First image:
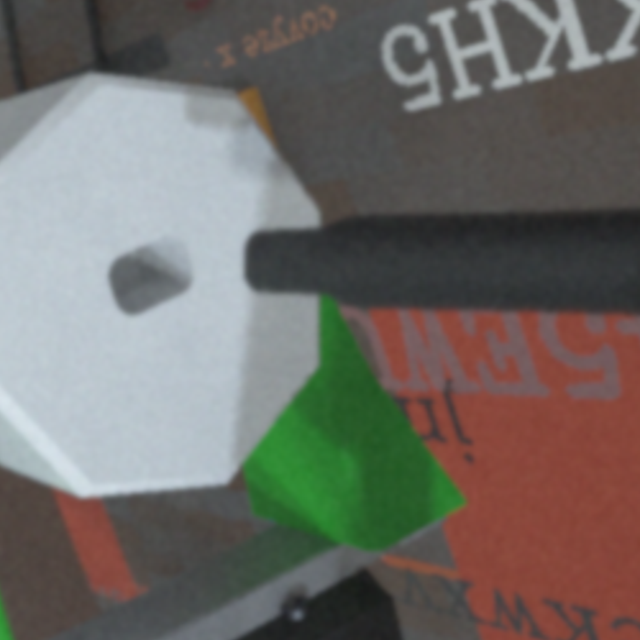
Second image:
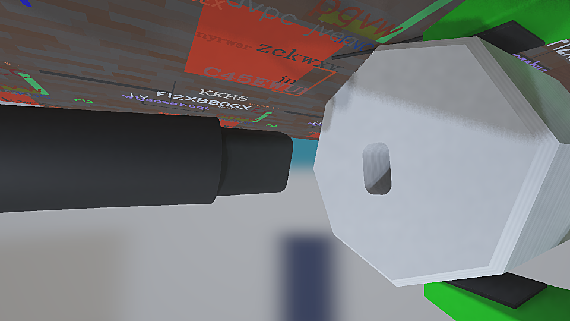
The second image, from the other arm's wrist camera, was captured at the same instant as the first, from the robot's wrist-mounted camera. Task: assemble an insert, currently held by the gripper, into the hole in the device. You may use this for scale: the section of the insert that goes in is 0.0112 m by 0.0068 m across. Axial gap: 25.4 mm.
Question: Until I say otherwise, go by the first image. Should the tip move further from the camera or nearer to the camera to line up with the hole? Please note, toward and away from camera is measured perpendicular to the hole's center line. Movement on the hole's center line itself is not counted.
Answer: nearer
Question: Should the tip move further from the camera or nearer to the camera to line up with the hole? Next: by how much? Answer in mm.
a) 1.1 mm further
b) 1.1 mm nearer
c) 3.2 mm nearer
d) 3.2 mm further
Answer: b
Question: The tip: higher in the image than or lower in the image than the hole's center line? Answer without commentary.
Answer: higher
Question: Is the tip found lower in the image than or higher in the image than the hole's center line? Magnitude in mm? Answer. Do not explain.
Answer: higher, 1.6 mm
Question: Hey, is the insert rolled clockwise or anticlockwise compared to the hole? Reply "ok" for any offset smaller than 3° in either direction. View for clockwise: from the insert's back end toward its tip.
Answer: clockwise
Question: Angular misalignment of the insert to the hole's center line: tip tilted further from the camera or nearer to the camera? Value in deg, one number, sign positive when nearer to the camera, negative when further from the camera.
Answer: 0
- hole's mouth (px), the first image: (151, 275)
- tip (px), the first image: (283, 262)
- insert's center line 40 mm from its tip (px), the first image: (615, 261)
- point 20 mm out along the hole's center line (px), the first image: (245, 276)
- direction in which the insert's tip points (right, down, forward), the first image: [-0.48, 0.01, 0.88]
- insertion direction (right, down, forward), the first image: [-0.48, 0.01, 0.88]
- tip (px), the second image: (281, 161)
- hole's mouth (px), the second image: (376, 168)
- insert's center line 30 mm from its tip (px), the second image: (85, 160)
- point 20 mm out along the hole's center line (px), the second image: (308, 169)
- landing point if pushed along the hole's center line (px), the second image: (371, 162)
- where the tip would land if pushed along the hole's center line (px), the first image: (159, 262)
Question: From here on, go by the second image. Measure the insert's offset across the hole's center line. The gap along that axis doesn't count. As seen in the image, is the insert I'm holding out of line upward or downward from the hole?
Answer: upward
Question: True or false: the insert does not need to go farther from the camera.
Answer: True
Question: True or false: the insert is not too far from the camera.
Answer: False
